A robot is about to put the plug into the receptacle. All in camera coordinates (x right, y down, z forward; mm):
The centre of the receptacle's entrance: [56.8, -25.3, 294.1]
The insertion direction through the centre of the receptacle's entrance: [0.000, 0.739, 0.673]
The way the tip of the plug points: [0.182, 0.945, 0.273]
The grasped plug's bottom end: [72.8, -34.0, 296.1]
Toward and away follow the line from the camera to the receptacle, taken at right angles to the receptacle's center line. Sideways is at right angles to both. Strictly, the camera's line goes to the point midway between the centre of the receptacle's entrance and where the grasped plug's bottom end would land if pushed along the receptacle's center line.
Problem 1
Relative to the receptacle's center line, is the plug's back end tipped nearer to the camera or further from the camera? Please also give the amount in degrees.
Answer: further, 23°

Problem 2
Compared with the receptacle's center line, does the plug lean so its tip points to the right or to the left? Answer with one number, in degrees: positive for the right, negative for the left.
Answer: 17

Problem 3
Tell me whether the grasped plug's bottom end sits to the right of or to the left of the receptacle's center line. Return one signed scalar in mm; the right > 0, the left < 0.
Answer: 13.6

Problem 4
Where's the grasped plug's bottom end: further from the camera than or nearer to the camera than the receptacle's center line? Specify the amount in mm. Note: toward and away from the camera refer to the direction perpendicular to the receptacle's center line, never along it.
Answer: further, 11.3 mm
